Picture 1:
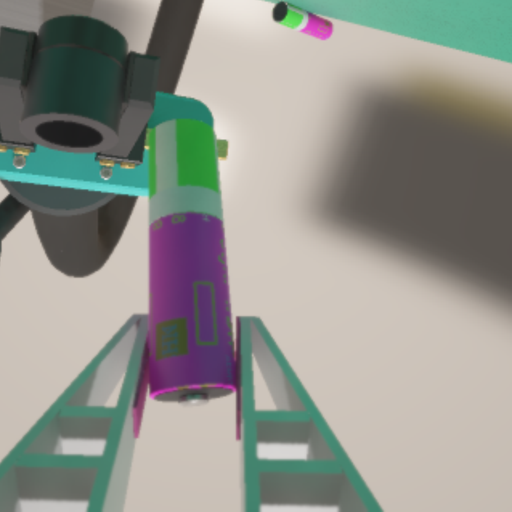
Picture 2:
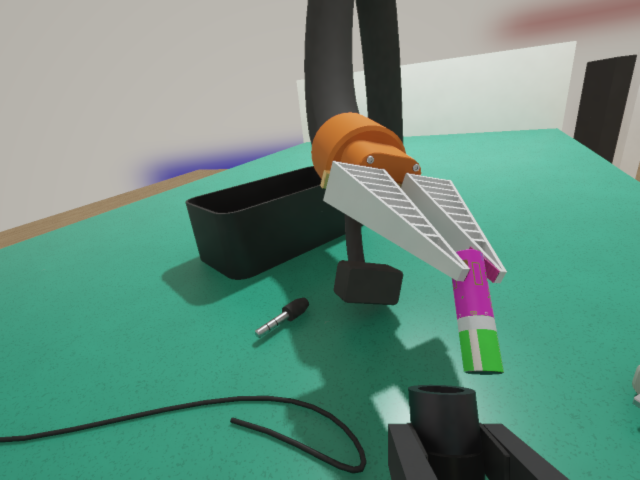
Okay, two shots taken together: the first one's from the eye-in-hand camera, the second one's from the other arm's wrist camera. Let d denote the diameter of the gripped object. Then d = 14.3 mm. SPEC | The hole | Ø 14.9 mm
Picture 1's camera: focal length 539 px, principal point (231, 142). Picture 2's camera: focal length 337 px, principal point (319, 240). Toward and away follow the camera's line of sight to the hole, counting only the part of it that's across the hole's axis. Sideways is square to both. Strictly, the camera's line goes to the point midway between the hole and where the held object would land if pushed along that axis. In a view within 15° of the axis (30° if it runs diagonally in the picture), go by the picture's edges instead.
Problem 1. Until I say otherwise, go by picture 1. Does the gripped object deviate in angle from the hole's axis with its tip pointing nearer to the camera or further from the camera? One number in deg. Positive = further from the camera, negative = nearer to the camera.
10
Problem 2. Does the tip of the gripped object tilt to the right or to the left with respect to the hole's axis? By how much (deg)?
4° left
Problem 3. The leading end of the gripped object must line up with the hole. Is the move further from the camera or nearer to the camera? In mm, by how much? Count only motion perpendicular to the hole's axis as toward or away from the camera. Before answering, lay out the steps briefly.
Picture 1: tip at (182, 137), hole at (69, 135)
Picture 2: tip at (483, 373), hole at (440, 389)
Let g be the gap along the axis, d the offset away from picture 1's camera, and s the offset to the right in picture 1
s ≈ 24.1 mm
In picture 1 it looks -3.0 mm out along the axis: 0.92 g + 0.39 d - 0.04 s = -3.0
In picture 2 it looks 6.5 mm out along the axis: 0.99 g - 0.12 d + 0.06 s = 6.5
Solving: g = 3.5 mm, d = -13.4 mm
=> 13.4 mm further
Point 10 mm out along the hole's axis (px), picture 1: (63, 176)
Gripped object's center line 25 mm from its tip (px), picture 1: (187, 248)
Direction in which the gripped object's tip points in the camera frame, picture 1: [-0.09, -0.84, 0.54]
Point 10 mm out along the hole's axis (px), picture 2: (438, 358)
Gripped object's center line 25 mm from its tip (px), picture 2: (473, 309)
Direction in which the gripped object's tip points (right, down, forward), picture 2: [-0.05, 0.90, -0.44]
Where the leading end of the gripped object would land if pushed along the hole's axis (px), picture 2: (484, 382)
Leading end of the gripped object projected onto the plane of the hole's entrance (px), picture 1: (183, 122)
